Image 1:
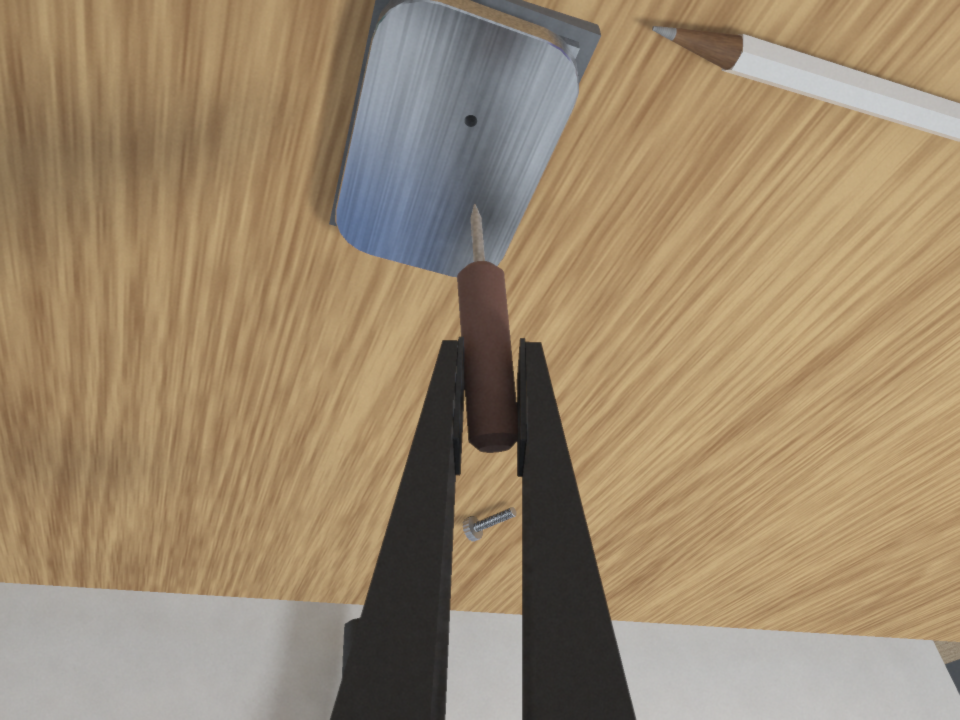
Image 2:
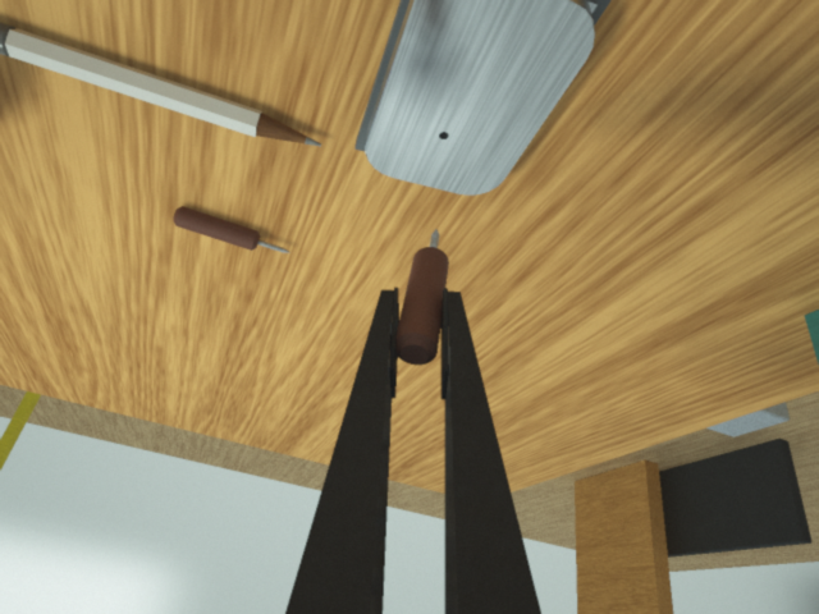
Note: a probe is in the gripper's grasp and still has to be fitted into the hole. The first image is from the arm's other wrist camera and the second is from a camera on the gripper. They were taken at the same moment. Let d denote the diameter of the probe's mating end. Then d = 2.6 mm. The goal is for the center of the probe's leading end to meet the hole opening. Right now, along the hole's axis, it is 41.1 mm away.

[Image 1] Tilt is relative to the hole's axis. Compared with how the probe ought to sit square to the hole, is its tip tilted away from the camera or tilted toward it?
Toward it
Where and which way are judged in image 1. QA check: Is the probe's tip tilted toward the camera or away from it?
The tip is tilted 21° toward the camera.
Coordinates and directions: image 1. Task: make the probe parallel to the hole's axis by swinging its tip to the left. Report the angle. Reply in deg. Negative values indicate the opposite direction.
-7
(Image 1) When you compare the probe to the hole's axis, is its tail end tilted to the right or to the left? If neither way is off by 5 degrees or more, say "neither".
right
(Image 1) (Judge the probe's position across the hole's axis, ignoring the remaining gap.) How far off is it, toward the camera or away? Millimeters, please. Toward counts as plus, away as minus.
+2 mm
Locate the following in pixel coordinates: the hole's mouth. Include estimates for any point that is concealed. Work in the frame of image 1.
[470, 120]
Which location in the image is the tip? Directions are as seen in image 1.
[474, 204]
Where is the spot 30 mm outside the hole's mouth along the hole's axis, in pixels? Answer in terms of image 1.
[466, 183]
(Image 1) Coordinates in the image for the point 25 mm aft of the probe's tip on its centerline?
[482, 299]
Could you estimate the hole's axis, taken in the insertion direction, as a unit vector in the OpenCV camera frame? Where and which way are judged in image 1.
[0.03, -0.75, 0.66]
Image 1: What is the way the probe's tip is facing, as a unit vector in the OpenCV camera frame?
[-0.07, -0.93, 0.35]
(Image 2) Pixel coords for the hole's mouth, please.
[443, 135]
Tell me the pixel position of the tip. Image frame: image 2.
[436, 229]
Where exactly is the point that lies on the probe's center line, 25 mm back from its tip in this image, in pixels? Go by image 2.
[428, 273]
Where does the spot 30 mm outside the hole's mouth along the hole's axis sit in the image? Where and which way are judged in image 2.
[444, 199]
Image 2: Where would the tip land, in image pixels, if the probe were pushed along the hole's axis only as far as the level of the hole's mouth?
[437, 139]
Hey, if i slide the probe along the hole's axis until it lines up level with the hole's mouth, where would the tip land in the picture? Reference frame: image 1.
[479, 115]
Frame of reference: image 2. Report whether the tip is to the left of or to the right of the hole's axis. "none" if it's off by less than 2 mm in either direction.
left
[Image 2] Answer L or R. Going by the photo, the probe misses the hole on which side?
L
